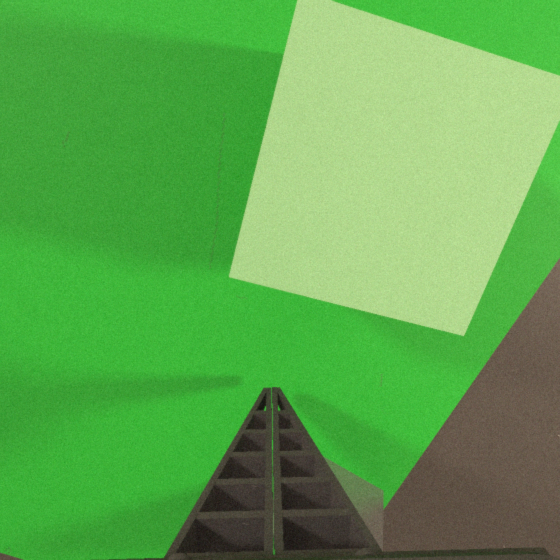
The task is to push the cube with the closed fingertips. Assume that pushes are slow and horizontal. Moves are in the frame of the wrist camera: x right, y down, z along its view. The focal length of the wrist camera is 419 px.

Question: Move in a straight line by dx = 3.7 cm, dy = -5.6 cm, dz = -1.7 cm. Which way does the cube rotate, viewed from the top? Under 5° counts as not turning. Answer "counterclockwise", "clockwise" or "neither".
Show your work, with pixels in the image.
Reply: The push goes from [271, 392] to [382, 236].
In the image, it goes mostly up.
The center of mass is at [363, 175]. Projected to the push's height, it's at [350, 171].
The push's line passes right of the center of mass.
Pushing up, right of the center of mass, turns it counterclockwise.
Answer: counterclockwise
